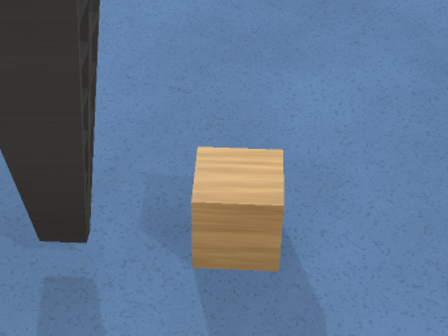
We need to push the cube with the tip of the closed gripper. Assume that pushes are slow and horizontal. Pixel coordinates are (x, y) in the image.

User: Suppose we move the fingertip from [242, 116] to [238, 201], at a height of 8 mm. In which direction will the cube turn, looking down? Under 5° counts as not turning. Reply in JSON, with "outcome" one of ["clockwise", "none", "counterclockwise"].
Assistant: {"outcome": "none"}
